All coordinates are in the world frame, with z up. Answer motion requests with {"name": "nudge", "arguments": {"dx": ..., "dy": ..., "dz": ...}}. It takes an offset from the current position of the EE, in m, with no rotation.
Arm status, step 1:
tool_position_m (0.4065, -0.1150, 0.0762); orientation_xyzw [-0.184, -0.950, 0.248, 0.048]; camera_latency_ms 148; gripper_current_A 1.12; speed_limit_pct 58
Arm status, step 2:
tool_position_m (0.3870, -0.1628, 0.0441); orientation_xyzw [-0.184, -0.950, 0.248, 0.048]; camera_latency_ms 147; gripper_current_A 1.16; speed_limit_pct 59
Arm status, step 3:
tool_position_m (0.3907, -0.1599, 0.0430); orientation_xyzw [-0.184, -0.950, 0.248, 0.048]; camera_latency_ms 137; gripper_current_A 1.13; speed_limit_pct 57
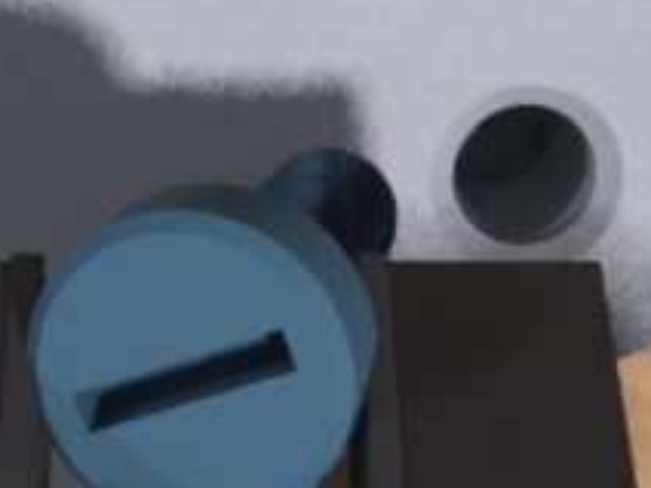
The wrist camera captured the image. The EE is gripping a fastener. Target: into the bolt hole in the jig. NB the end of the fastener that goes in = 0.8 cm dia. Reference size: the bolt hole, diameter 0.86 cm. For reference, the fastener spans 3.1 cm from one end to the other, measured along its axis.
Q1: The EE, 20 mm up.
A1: {"name": "nudge", "arguments": {"dx": 0.0000, "dy": 0.0000, "dz": 0.0200}}
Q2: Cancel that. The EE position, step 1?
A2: (0.4065, -0.1150, 0.0762)
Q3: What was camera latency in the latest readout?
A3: 137 ms
